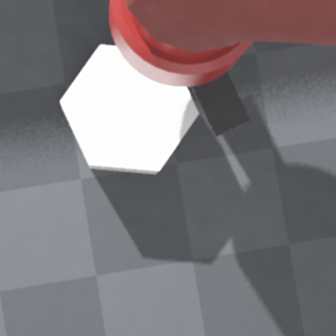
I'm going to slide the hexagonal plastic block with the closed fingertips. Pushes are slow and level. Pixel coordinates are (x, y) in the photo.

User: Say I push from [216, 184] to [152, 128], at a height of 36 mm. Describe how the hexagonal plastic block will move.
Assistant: It slides along with almost no turn.
